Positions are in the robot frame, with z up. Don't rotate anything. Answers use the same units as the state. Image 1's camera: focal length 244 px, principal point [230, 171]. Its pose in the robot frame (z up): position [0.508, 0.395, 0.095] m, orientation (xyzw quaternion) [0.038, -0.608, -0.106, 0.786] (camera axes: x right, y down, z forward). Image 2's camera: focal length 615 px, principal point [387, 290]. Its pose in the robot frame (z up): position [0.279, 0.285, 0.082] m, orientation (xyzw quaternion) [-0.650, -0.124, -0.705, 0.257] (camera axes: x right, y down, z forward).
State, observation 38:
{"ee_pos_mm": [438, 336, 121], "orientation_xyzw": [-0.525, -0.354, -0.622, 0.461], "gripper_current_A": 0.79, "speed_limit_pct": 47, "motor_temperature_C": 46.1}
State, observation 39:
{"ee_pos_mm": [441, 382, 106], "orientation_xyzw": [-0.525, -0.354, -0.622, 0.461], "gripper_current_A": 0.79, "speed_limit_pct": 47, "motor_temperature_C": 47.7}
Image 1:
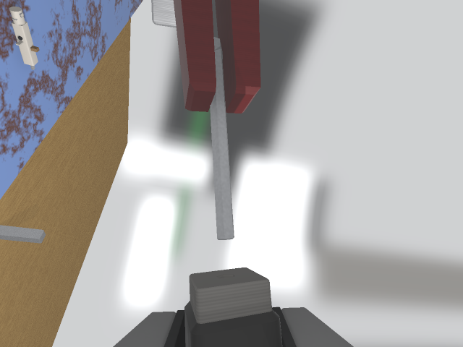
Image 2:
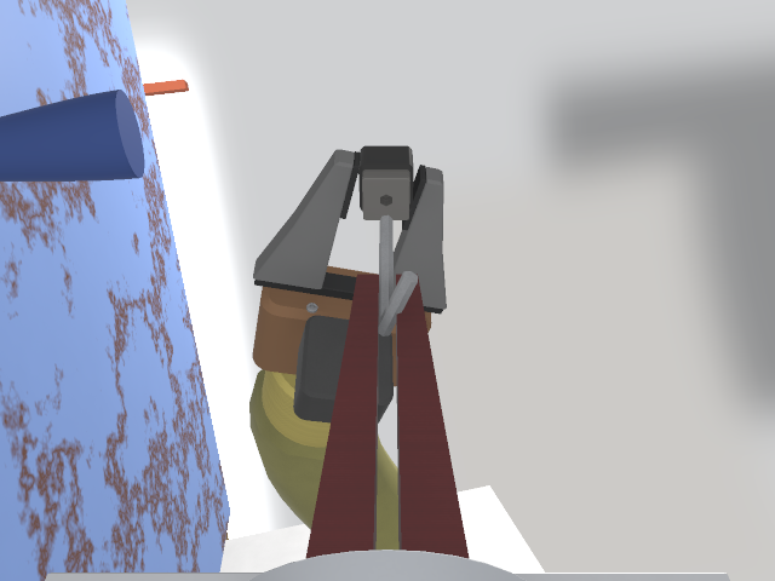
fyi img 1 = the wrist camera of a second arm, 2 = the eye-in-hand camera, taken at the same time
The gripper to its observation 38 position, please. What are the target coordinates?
[438, 336, 121]
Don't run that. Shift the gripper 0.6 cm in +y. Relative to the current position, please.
[0, 6, 0]
